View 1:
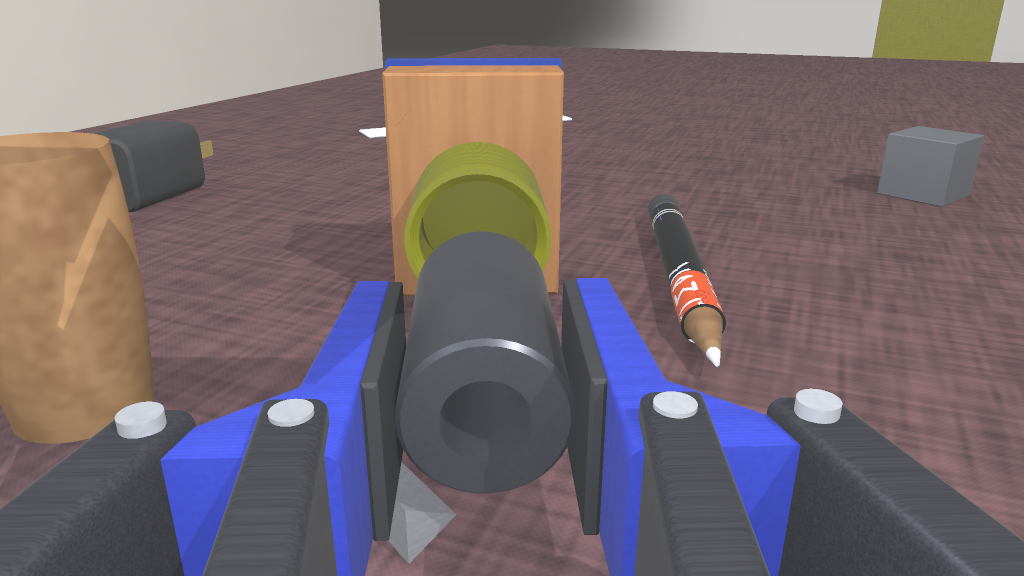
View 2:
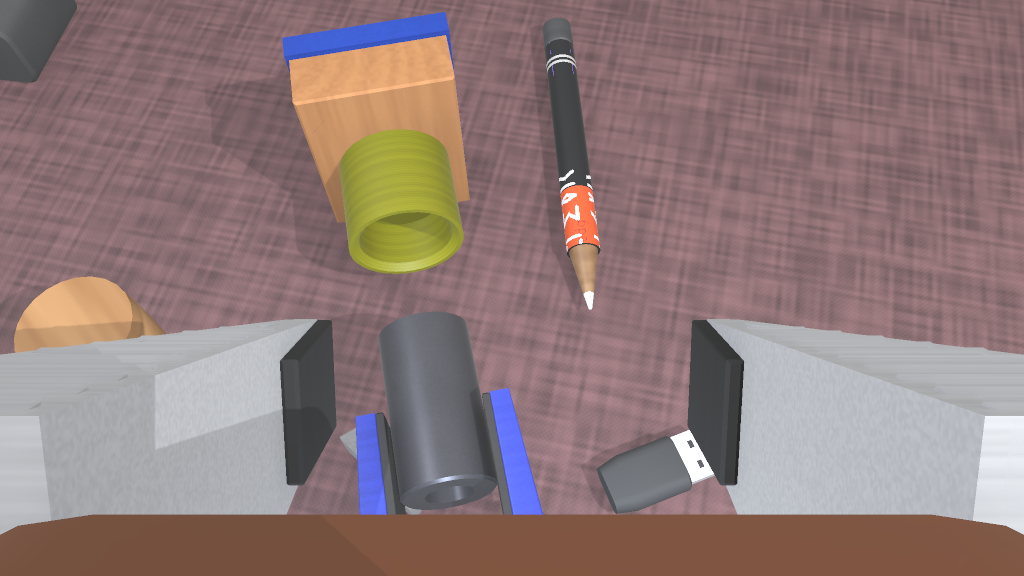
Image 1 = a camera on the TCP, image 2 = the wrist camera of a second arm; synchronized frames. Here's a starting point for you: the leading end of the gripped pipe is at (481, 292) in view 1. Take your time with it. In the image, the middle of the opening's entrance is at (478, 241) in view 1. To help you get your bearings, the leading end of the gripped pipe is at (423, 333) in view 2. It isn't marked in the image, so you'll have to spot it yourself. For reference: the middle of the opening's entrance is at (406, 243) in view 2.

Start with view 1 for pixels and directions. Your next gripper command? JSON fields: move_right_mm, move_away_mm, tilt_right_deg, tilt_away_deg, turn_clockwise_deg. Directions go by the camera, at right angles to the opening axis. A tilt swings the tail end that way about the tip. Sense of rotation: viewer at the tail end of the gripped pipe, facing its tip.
{"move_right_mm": -0.6, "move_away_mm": -0.2, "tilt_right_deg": 0, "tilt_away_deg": 0, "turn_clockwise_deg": 0}
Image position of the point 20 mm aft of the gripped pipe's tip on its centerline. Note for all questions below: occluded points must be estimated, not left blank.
(483, 338)
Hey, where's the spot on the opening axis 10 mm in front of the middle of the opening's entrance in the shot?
(478, 256)
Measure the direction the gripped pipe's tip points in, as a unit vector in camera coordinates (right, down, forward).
[-0.05, -0.38, 0.92]
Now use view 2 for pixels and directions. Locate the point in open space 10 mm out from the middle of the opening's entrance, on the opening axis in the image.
(411, 272)
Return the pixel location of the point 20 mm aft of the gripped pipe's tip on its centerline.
(434, 399)
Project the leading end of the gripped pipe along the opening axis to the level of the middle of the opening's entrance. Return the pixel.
(408, 243)
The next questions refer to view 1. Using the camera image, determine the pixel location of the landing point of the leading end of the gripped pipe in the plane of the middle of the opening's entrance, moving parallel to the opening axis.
(480, 241)
